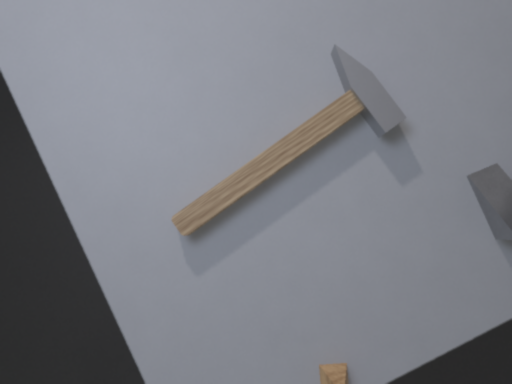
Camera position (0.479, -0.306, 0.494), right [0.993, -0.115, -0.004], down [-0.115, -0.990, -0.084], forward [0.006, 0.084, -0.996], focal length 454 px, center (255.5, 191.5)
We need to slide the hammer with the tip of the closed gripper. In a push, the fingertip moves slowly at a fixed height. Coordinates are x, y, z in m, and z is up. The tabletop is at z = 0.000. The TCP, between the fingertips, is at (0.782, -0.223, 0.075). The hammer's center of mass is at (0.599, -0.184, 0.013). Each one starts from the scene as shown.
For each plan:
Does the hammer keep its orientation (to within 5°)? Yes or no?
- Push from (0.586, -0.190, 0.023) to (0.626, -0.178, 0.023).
Yes
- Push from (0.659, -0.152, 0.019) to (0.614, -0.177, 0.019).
Yes
